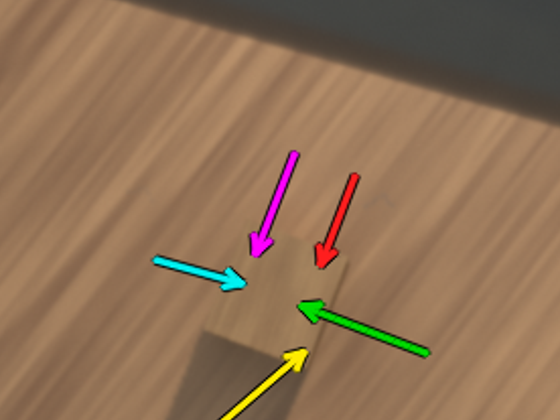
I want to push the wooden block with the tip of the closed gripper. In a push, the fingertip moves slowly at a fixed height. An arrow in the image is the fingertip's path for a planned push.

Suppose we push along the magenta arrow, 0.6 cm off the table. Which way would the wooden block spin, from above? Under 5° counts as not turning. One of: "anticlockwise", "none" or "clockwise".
anticlockwise
